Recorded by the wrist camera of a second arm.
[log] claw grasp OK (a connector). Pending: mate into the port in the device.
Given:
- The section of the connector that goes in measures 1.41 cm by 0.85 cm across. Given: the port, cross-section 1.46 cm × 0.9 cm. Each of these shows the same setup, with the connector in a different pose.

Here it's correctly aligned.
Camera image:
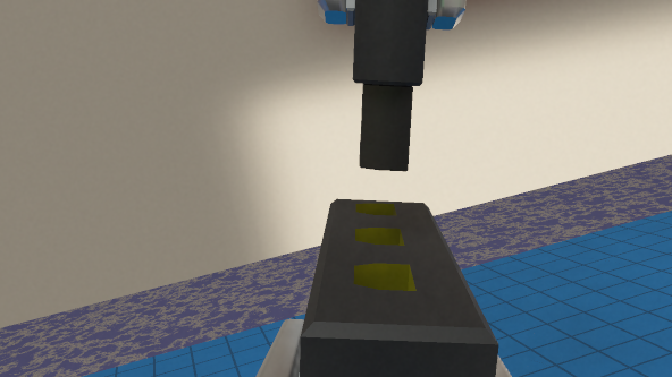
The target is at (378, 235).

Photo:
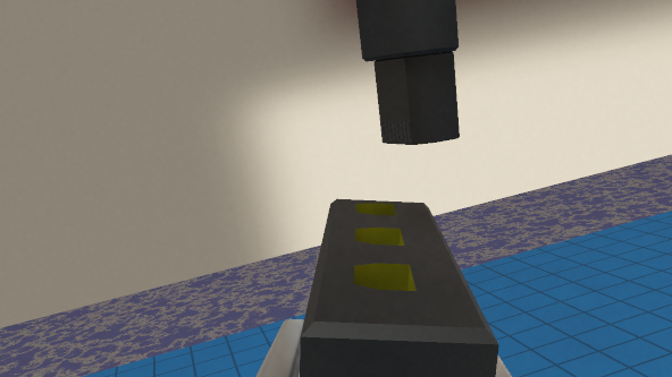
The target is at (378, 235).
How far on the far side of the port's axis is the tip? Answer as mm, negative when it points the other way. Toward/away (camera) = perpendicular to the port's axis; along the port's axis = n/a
-2
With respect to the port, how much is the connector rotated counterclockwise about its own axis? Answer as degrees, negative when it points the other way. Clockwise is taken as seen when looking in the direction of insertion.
30
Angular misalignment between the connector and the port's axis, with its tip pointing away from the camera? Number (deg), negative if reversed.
1

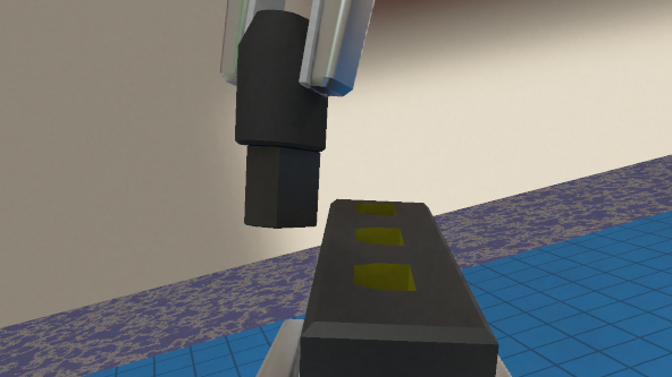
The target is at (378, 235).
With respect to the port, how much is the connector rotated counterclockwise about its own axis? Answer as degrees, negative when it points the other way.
-27
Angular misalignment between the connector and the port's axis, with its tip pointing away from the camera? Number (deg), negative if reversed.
-9

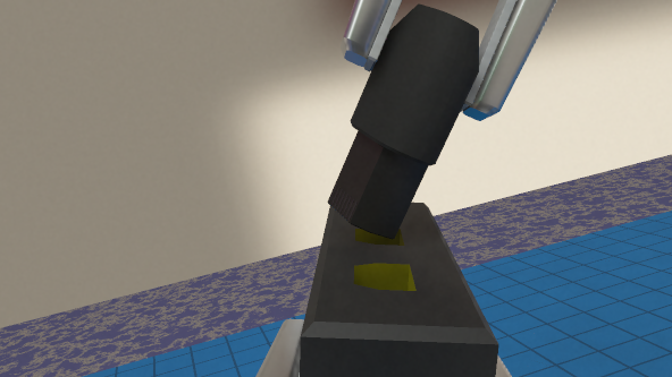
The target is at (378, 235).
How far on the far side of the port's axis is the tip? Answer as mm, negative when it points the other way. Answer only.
-6
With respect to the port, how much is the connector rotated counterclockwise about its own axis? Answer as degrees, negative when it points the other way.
28
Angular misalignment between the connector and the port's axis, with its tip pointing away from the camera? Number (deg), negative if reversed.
1

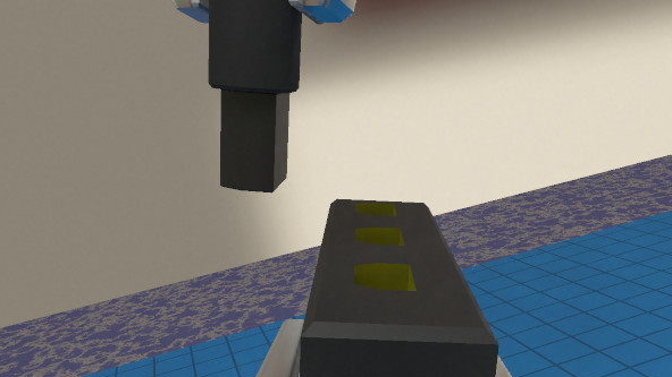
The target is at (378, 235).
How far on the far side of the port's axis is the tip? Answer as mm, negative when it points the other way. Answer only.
-18
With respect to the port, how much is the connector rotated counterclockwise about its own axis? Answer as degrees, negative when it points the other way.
-2
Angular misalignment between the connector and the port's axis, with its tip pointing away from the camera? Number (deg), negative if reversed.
1

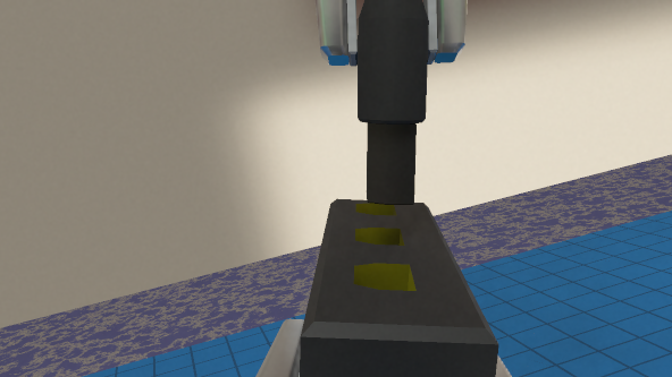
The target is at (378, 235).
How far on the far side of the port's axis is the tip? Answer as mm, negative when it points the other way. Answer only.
2
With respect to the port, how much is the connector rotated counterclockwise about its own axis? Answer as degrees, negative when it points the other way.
0
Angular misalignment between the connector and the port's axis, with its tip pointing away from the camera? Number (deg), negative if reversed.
0

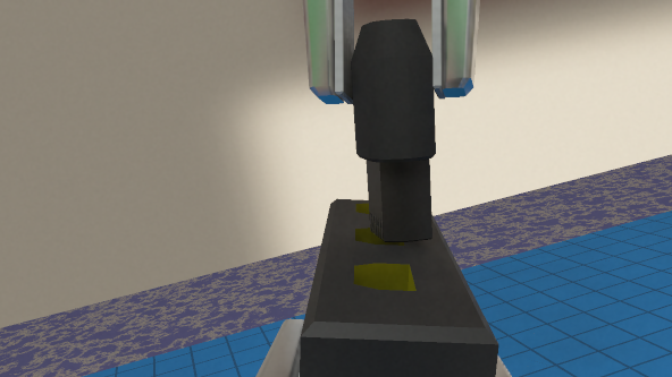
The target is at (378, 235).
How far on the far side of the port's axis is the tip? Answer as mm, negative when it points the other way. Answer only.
-2
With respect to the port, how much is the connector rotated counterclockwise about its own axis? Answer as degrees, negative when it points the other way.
13
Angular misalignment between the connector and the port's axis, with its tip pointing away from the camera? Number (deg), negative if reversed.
-1

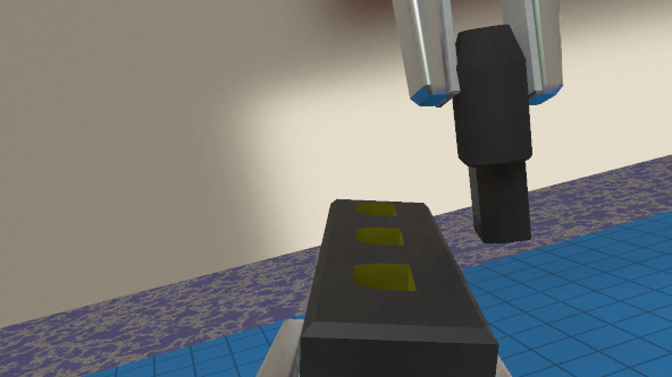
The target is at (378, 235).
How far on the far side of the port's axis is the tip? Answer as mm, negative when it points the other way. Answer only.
3
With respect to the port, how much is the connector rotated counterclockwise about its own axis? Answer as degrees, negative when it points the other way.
0
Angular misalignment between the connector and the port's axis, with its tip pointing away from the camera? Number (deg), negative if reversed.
2
